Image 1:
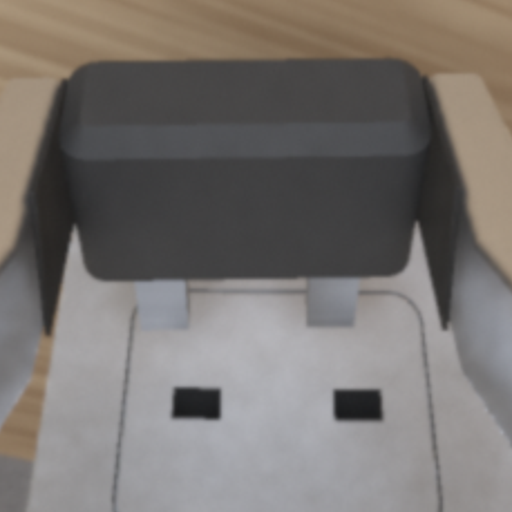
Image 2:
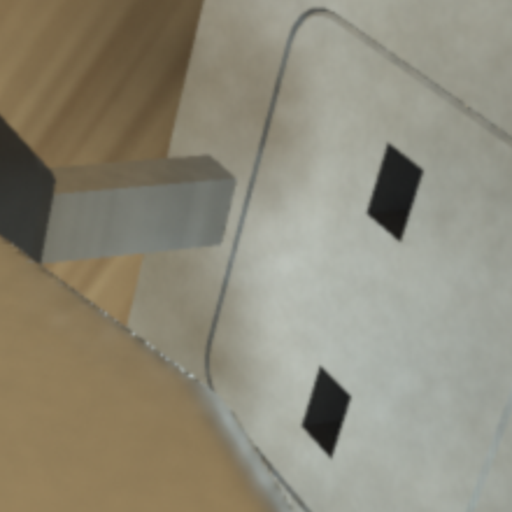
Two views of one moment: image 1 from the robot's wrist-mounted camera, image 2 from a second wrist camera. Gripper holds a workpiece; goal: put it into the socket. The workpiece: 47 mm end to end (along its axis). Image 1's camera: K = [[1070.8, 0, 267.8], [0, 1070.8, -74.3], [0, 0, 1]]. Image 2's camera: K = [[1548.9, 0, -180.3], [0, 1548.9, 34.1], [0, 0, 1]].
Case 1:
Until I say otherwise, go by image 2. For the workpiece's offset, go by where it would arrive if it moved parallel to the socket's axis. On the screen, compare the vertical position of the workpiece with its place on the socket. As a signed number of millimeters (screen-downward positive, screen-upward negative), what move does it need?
+1.3 mm
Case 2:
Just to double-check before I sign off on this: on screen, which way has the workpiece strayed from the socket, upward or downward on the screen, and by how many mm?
Upward, 1.3 mm
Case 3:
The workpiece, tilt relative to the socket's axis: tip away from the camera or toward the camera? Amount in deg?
0°
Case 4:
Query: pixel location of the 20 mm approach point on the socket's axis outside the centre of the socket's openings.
(149, 332)
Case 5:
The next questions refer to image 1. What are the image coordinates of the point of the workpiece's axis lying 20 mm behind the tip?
(246, 233)
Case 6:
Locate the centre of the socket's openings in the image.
(277, 404)
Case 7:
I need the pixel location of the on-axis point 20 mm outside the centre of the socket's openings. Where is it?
(279, 331)
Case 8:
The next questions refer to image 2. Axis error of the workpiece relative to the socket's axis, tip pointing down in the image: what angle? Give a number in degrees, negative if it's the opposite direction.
0
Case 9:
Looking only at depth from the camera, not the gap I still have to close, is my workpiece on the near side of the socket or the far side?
It's on the far side.
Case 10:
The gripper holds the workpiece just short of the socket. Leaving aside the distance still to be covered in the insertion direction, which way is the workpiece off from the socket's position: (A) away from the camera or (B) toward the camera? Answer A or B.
A
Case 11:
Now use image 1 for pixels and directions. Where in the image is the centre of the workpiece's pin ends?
(247, 316)
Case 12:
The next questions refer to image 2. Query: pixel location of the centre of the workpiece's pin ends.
(194, 310)
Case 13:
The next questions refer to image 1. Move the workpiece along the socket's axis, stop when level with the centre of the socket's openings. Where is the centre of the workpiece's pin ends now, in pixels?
(248, 354)
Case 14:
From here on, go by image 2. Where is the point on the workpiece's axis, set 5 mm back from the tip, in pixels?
(142, 317)
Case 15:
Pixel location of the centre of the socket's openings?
(358, 306)
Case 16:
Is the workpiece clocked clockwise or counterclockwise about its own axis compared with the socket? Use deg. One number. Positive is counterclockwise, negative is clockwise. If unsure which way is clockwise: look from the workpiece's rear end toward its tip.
1
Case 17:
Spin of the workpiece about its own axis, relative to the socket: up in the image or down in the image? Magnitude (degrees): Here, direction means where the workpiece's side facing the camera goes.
up, 1°
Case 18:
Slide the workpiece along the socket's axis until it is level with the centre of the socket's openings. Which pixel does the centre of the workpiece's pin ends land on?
(297, 298)
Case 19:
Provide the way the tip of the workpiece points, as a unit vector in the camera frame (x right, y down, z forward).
[0.94, -0.04, 0.33]
